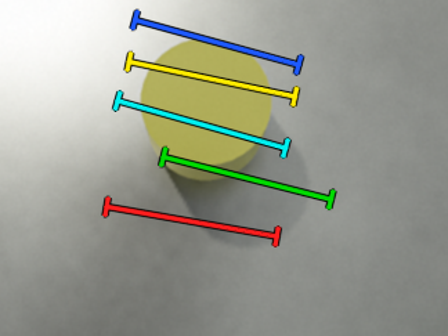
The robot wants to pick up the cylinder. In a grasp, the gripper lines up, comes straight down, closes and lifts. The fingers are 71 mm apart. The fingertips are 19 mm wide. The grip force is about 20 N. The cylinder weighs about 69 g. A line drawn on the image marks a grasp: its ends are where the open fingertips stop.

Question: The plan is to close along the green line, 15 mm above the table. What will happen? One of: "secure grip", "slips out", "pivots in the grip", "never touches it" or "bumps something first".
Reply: bumps something first
